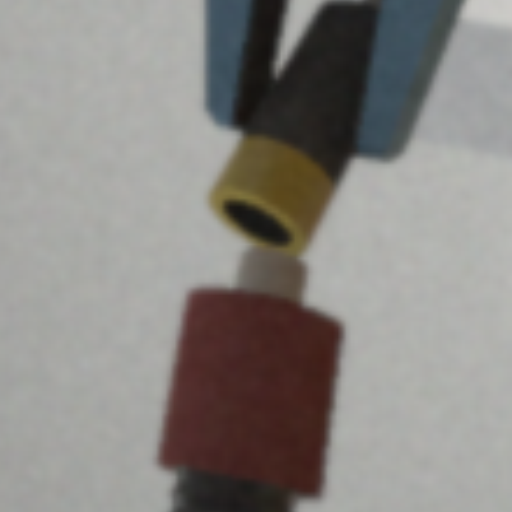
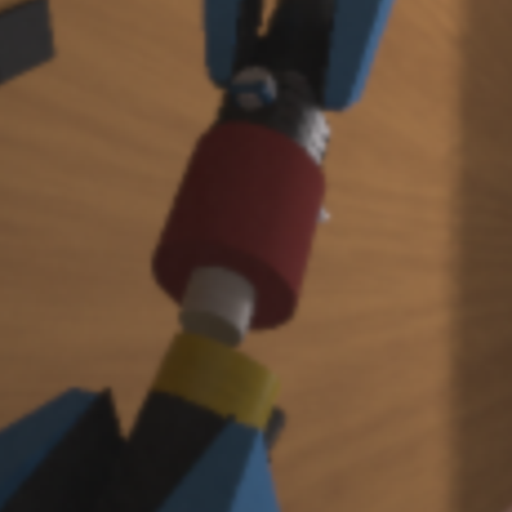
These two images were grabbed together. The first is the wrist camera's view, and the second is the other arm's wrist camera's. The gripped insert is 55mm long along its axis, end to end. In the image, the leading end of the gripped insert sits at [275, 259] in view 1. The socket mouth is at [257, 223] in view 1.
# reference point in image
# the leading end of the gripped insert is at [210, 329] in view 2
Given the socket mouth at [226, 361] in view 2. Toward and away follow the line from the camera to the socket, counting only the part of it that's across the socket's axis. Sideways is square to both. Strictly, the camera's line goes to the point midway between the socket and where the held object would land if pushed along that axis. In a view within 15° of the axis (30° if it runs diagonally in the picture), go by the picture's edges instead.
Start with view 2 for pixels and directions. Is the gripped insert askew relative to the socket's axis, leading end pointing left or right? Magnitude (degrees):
right, 6°
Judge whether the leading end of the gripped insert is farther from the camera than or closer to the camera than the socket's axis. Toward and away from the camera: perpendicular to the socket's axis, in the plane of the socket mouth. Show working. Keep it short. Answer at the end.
View 2: leading end at [210, 329], socket at [226, 361]
View 1: leading end at [275, 259], socket at [257, 223]
Let g be the gap along the axis, d the offset away from view 2's camera, and s the offset to the right in view 2
s ≈ -2.8 mm
In view 2 it looks 2.3 mm out along the axis: 0.97 g - 0.26 d = 2.3
In view 1 it looks 3.3 mm across the axis (right is positive): 0.76 d - 0.65 s = 3.3
Solving: g = 2.9 mm, d = 1.9 mm
Answer: farther
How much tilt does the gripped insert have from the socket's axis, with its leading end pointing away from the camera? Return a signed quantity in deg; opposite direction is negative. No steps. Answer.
-15
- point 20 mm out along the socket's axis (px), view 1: [172, 388]
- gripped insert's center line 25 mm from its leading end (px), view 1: [236, 501]
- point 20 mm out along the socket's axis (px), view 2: [296, 204]
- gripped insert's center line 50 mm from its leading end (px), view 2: [307, 27]
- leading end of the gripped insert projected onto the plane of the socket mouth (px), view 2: [199, 353]
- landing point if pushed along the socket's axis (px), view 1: [286, 236]
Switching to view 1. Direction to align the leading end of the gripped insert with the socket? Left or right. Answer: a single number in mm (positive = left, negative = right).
3.3
